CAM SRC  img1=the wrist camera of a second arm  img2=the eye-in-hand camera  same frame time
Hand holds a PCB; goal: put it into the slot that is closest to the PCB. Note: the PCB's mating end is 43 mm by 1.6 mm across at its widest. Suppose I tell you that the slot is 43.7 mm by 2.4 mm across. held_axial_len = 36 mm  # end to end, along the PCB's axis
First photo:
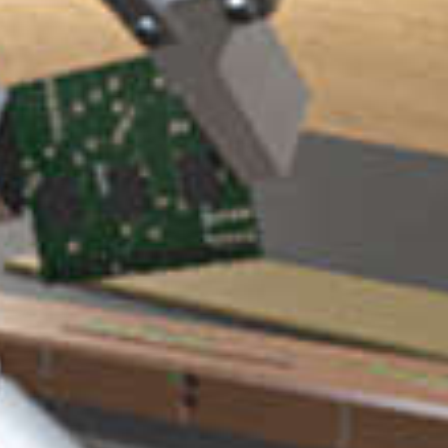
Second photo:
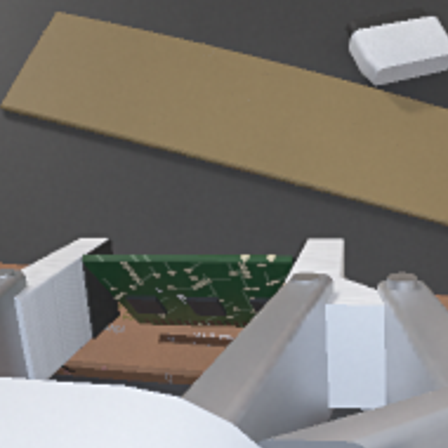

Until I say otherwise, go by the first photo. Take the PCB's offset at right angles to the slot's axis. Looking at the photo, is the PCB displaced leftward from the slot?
Yes

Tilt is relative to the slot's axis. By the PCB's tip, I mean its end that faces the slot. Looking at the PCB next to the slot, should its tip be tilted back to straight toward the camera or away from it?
Its tip should be tilted back away from the camera.

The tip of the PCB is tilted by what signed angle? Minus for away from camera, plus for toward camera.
+7°

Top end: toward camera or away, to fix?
toward

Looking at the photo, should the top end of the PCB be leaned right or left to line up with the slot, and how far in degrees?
Right, 12°

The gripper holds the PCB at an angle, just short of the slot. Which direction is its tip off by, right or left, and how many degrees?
Right, 12 degrees

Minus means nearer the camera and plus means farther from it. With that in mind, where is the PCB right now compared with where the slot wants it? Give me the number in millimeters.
+3.3 mm

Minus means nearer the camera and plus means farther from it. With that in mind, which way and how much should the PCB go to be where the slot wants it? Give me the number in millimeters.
-3.3 mm
